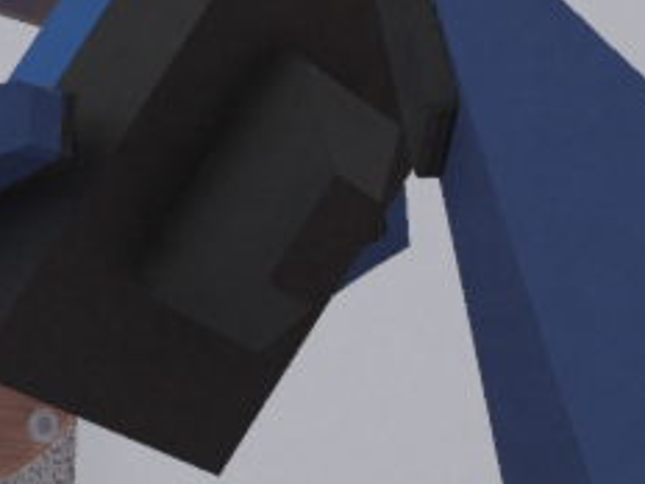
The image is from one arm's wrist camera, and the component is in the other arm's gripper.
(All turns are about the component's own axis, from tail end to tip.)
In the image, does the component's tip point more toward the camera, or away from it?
Toward
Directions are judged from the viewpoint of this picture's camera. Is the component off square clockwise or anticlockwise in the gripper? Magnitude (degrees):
Clockwise, 13.7 degrees
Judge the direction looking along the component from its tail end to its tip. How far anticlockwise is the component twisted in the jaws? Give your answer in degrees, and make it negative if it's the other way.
13.7
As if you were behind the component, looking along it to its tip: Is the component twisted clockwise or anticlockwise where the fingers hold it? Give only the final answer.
Anticlockwise
